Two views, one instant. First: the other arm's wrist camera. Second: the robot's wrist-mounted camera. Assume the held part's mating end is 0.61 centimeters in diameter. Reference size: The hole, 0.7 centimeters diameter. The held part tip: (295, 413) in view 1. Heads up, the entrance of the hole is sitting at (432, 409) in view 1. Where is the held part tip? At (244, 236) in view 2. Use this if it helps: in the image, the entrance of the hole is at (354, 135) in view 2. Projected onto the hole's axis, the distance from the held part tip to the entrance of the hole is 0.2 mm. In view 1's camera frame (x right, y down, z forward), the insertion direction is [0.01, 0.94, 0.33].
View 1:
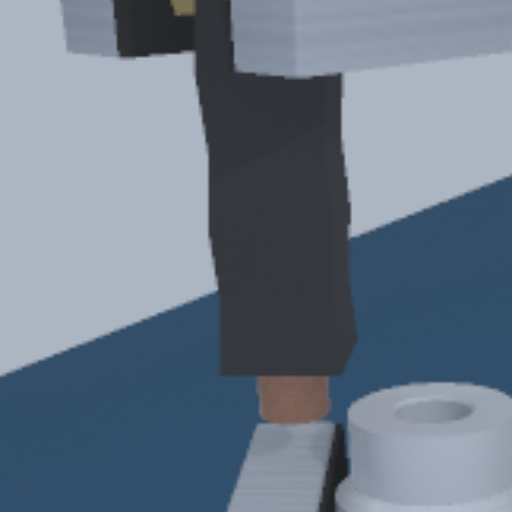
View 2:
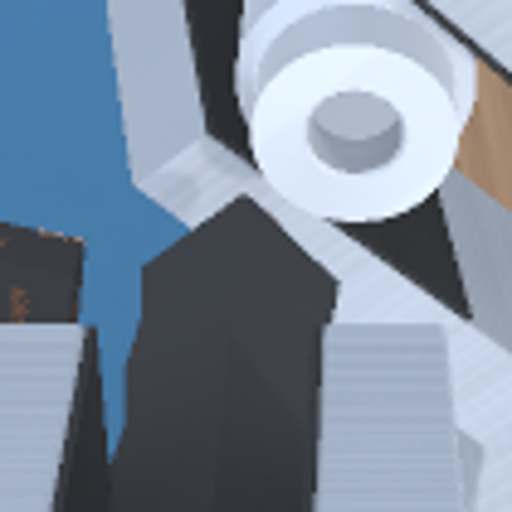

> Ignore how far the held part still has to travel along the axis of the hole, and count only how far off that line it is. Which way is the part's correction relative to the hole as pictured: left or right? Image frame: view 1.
Right

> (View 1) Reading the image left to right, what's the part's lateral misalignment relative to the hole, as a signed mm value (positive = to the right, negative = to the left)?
-12.1 mm

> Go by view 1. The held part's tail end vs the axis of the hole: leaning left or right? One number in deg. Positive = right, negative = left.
0

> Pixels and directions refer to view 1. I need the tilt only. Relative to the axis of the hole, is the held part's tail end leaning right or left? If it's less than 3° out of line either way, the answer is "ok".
ok
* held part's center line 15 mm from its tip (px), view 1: (284, 247)
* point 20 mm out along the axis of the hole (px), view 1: (424, 186)
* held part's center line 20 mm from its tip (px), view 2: (228, 396)
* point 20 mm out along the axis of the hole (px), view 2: (349, 290)
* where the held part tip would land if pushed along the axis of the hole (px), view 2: (245, 235)
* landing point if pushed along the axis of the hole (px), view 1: (295, 415)
